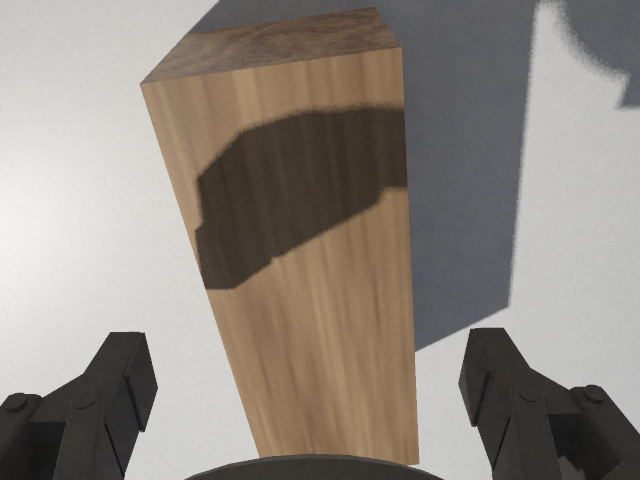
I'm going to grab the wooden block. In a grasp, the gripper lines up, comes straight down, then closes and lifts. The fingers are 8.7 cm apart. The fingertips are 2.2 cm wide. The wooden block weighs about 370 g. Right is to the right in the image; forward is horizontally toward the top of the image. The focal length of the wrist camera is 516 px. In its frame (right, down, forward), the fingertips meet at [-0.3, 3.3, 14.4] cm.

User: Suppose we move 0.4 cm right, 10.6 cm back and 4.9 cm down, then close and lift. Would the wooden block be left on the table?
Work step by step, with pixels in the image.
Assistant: Open fingertips: [225, 443] and [410, 439]
Their height above the table: 3.4 cm
Way in: clear.
The fingers overlap it by 2.5 cm from their tips.
They meet a corner or a slope.
That's too steep for friction to hold.
Answer: Yes.

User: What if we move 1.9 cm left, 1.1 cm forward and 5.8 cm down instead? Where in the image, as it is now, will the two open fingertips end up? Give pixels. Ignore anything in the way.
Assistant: [133, 220] and [374, 219]

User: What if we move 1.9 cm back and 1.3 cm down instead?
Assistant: [172, 371] and [444, 368]

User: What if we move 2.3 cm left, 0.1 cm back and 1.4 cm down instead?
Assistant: [86, 330] and [375, 327]

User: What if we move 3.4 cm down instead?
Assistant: [177, 285] and [437, 283]

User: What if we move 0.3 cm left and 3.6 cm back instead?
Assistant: [163, 442] and [438, 437]

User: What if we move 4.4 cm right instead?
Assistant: [310, 357] and [617, 353]

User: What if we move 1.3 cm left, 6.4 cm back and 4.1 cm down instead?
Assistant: [172, 399] and [384, 396]
